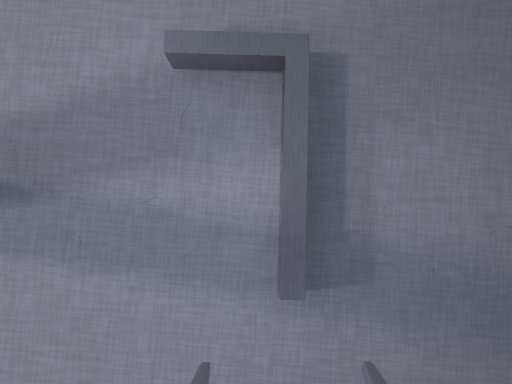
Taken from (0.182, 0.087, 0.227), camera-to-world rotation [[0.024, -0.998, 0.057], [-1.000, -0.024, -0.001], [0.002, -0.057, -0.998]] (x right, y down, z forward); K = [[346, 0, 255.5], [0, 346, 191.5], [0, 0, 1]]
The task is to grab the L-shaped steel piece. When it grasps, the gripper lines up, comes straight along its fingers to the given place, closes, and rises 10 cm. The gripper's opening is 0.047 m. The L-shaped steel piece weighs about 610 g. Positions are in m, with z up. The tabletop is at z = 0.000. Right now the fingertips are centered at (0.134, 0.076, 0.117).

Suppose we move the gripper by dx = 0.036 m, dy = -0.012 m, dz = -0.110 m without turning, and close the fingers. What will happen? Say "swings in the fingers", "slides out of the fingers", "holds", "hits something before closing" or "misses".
swings in the fingers

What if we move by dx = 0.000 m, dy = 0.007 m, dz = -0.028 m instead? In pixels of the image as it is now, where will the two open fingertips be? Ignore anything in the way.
(202, 334) and (322, 334)

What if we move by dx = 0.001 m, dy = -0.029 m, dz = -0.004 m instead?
(302, 361) and (449, 361)

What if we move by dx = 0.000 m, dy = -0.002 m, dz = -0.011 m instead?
(221, 351) and (359, 351)

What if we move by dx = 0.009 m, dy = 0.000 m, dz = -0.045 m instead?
(224, 299) and (330, 298)

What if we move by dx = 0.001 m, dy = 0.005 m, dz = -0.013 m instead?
(201, 346) and (336, 346)

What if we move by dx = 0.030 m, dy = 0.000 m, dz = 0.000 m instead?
(213, 268) and (362, 268)

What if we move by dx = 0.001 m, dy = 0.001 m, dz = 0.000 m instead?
(206, 362) and (358, 361)
